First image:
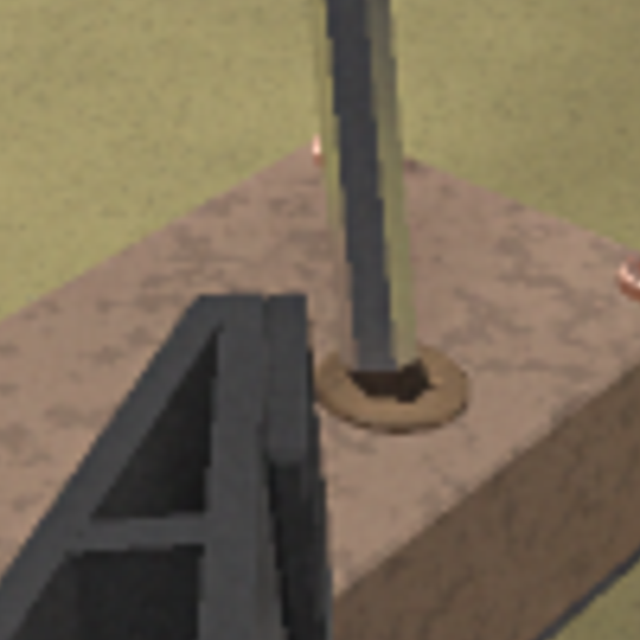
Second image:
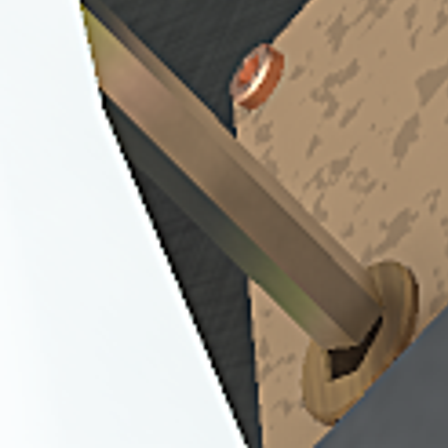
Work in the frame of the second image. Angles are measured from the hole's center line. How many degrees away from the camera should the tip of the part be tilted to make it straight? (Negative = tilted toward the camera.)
-13.8°

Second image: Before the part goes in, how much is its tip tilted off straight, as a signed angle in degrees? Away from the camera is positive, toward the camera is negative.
+13.8°

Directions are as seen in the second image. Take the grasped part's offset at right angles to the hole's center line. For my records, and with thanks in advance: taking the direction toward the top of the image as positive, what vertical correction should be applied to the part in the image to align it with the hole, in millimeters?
-1.3 mm

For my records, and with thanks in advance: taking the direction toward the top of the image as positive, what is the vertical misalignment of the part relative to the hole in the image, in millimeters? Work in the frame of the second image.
+1.3 mm

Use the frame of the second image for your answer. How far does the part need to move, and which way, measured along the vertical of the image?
1.3 mm toward the bottom

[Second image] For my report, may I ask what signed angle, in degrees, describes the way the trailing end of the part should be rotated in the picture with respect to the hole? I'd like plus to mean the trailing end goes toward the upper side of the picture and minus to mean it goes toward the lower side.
-9.8°

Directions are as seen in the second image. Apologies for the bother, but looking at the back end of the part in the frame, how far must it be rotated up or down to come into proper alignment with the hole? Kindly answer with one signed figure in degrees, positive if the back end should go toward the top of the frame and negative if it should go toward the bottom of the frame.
-9.8°
